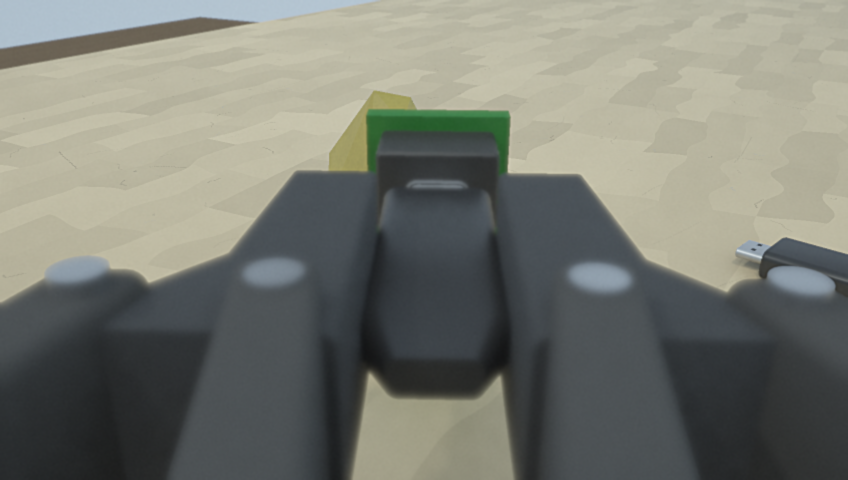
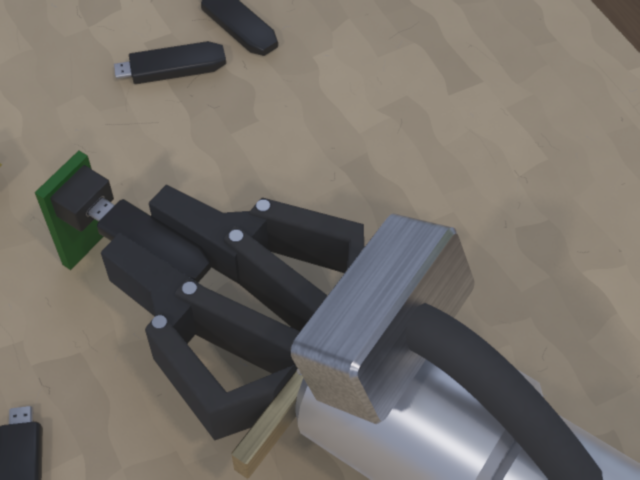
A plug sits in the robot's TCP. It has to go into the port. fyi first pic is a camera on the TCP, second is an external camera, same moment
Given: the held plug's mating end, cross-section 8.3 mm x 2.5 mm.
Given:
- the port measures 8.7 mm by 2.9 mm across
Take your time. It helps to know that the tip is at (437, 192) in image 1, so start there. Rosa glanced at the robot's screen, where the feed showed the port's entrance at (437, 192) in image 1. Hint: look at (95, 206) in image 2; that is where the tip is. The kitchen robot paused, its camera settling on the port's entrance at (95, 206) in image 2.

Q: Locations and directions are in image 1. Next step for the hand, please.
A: It's lined up and straight, so slide it straight in.

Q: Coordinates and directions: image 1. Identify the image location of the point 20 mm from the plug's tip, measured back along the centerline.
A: (436, 248)

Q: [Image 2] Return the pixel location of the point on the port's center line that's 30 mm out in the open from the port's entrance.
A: (161, 247)

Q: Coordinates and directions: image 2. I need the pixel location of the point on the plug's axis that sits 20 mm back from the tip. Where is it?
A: (139, 233)

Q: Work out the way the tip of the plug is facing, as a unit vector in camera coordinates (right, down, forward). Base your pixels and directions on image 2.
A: [-0.82, -0.48, 0.30]

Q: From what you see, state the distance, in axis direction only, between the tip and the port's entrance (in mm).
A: 0.1 mm

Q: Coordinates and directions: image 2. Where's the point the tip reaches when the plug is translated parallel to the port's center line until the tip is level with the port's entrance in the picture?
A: (95, 205)

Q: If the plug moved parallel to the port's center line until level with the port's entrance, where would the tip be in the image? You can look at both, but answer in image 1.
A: (437, 192)

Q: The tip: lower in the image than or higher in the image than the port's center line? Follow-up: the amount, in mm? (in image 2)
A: Higher, 0.1 mm
